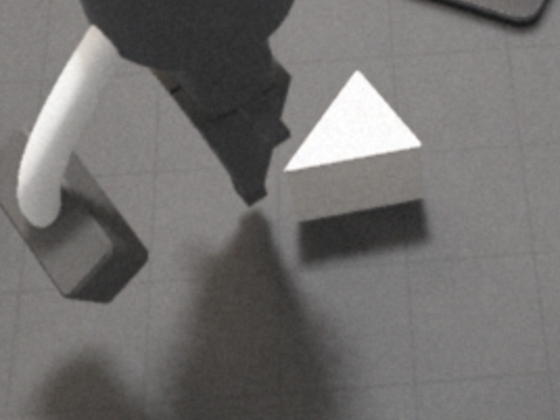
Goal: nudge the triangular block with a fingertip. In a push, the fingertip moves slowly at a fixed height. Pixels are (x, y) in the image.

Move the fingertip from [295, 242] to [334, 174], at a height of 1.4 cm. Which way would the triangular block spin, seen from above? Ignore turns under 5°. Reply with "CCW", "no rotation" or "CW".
CW
